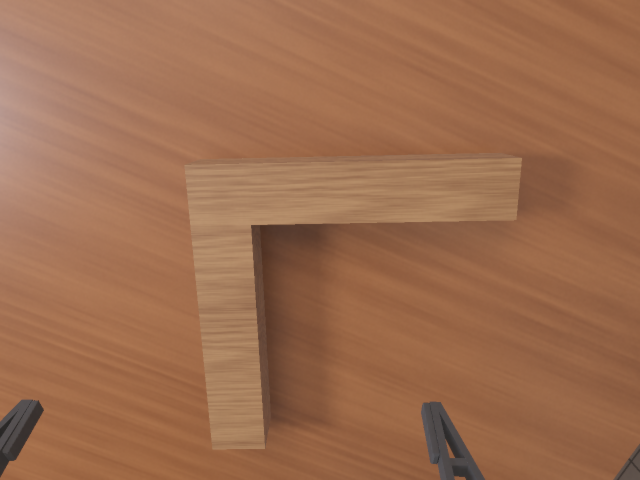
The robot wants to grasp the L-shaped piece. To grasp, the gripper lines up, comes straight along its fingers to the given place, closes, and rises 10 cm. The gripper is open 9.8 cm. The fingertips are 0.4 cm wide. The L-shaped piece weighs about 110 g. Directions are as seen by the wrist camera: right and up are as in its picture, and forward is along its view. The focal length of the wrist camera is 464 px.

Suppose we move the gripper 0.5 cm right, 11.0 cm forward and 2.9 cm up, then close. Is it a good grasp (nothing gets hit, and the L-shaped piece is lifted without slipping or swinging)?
Yes
